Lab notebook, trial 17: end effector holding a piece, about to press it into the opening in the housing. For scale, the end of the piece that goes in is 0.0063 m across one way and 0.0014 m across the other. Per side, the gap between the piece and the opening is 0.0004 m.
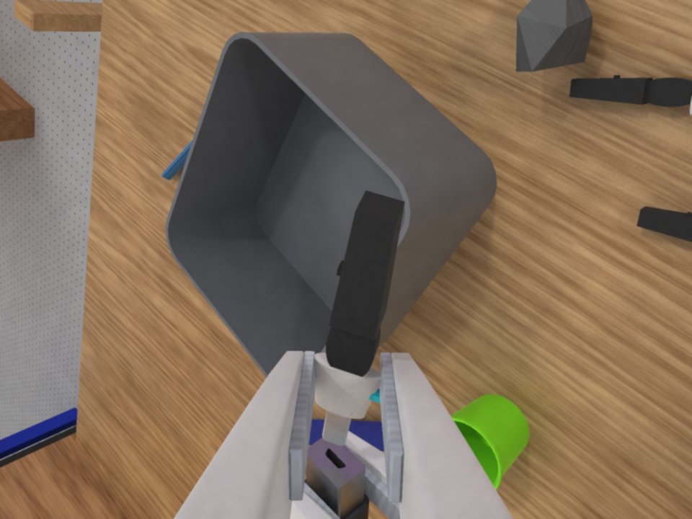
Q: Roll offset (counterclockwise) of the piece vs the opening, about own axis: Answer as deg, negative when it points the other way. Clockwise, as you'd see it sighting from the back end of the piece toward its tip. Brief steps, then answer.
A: Across its tip, its midline runs from (321, 437) to (344, 444)
Matched to the opening, that would run from (325, 432) to (340, 449)
So it's rolled about 32° counterclockwise
So: 32
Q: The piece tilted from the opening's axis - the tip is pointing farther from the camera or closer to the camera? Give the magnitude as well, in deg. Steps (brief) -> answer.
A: If it were straight, the piece would be seen about 34° from end-on
It's seen about 31° from end-on
Its back end leans 34 - 31 = 3° closer to the camera, so its tip points farther from the camera
So: 3 deg farther
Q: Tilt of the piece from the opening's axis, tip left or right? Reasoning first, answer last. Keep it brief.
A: Tip at (333, 440)
50 mm back along its center line: (359, 309)
If it were straight, that would be at (332, 295)
The difference has a component of 27.3 px right
At about 4.99 px/mm, that's 27.3 / 4.99 = 5.5 mm
Its back end leans asin(5.5 / 50) = 6° that way, so its tip points left
So: left
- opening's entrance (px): (334, 459)
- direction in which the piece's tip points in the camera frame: [-0.12, 0.72, 0.68]
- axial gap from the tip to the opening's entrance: 8.2 mm
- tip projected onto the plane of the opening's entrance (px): (333, 459)
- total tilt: 8 deg
